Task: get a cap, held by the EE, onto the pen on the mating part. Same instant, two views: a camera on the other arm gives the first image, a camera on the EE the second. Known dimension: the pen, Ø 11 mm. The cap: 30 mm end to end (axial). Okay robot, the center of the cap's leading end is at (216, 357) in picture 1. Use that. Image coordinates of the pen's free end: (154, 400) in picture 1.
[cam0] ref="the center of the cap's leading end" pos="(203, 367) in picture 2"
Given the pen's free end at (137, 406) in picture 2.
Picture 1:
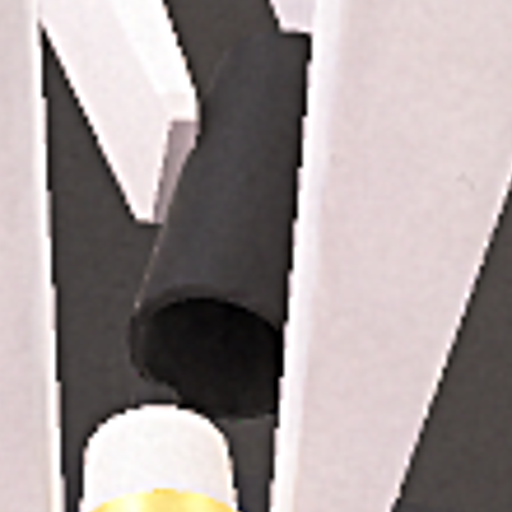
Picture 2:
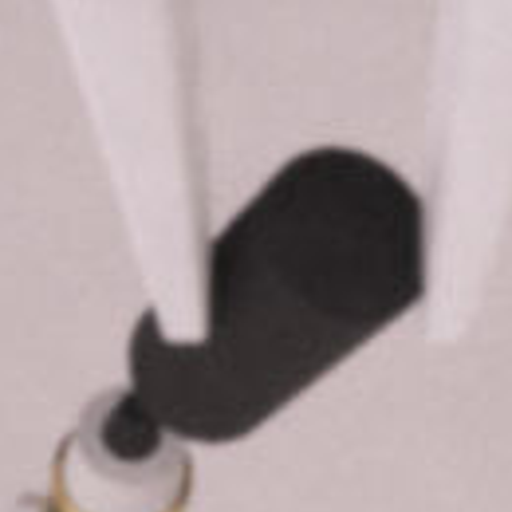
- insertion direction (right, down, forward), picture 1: [0.02, 0.77, -0.64]
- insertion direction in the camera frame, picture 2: [-0.20, 0.45, 0.87]
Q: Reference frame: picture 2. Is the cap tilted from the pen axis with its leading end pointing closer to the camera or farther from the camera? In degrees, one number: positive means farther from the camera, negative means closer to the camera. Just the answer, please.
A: 3
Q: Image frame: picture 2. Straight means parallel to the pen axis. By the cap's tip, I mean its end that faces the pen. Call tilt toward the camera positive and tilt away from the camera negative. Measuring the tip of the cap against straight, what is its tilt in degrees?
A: -3°
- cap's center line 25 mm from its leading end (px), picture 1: (282, 138)
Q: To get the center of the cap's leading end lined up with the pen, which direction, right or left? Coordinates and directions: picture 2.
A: left
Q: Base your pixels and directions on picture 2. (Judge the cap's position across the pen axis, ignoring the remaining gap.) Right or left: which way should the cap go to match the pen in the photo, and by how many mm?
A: Left, 5 mm
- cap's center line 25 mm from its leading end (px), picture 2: (323, 258)
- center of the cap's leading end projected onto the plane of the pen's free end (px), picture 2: (195, 399)
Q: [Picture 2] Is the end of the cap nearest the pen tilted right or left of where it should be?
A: left
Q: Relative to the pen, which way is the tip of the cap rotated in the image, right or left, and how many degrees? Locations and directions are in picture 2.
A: Left, 15 degrees
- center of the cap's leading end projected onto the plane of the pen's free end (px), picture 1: (220, 418)
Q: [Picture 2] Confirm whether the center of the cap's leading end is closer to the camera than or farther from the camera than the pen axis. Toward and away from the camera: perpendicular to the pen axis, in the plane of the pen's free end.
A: farther
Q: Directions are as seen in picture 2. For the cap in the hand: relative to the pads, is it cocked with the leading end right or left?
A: left
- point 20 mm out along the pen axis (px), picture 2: (159, 299)
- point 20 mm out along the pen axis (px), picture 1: (146, 219)
